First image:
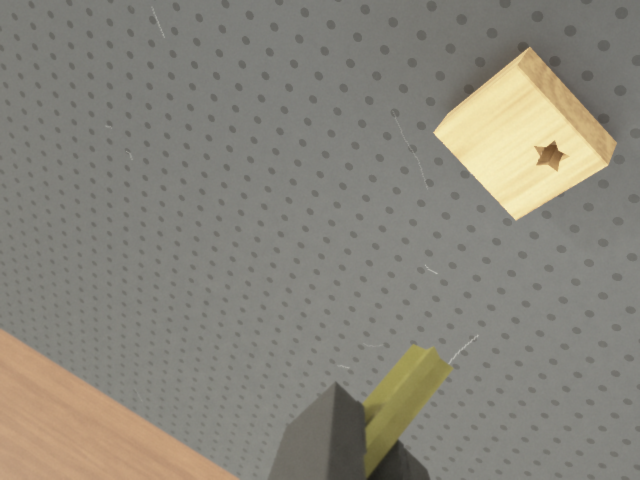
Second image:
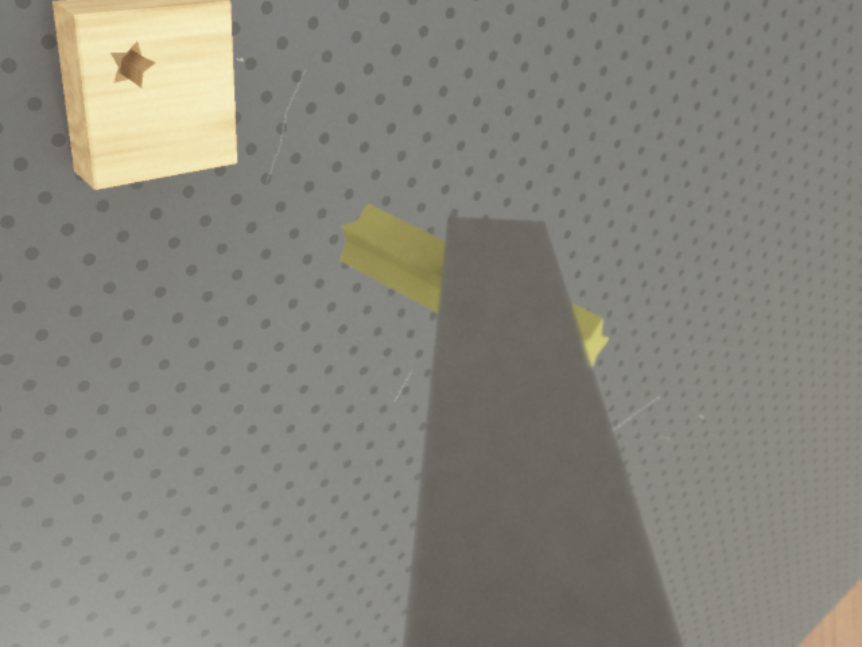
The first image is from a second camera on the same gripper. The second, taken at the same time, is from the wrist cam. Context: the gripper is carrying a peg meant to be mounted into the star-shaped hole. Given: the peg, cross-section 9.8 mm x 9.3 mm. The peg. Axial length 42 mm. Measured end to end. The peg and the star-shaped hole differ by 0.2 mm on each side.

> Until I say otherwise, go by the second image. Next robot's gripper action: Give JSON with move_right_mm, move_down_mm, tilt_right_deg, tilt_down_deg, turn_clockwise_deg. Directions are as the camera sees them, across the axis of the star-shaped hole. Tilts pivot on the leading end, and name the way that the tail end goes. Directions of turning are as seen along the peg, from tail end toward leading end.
{"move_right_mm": 1.0, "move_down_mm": -3.0, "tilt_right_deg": -14, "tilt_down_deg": -5, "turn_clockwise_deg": 1}
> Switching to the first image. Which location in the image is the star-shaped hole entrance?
(550, 156)
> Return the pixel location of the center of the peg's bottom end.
(432, 360)
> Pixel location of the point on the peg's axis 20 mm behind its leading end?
(374, 431)
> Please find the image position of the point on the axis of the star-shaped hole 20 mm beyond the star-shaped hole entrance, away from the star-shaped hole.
(531, 192)
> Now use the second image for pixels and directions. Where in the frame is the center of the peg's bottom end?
(358, 234)
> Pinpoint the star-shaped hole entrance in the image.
(131, 65)
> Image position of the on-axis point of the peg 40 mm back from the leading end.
(575, 345)
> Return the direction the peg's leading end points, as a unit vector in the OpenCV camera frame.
[-0.77, -0.42, 0.49]
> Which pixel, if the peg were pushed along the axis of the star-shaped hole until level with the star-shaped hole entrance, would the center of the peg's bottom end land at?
(129, 80)
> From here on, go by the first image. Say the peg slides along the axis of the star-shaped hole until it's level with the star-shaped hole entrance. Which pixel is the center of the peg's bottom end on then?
(545, 147)
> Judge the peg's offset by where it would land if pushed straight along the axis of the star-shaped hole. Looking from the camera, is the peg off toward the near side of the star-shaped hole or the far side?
Near side
